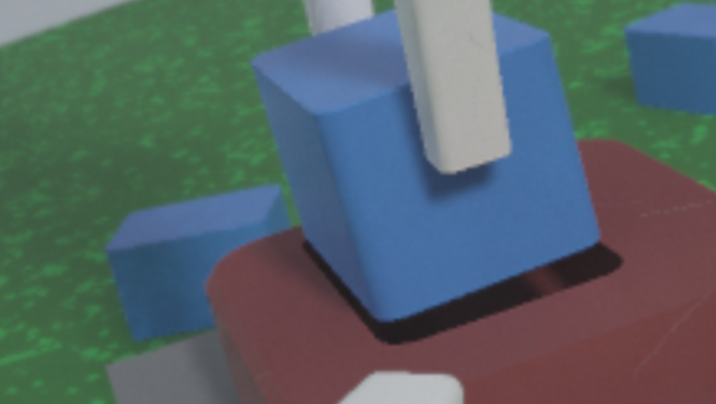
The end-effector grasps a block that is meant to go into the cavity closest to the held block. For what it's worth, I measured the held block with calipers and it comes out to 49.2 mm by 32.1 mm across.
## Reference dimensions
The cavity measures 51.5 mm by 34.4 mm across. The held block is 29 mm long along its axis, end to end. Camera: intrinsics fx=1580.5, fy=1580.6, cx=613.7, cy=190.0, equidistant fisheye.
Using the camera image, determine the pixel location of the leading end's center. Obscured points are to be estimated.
(441, 237)

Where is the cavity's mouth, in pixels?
(450, 251)

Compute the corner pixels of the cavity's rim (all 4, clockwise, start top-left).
(295, 239), (500, 173), (634, 265), (386, 351)

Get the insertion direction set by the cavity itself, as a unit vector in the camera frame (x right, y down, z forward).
[0.18, 0.92, 0.34]

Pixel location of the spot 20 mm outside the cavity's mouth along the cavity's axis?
(418, 118)

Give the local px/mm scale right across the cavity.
7.1

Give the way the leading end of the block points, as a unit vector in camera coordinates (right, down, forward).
[0.23, 0.92, 0.33]

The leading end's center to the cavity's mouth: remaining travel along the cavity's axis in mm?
1 mm

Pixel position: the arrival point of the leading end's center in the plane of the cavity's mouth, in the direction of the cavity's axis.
(443, 245)

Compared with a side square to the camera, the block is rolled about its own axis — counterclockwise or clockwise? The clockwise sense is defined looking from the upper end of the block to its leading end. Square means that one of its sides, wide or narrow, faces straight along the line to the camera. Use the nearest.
counterclockwise

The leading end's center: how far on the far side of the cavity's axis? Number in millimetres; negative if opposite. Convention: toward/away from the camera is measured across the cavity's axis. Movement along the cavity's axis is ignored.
3

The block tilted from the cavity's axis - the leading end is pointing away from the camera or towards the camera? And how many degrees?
towards, 0.9°
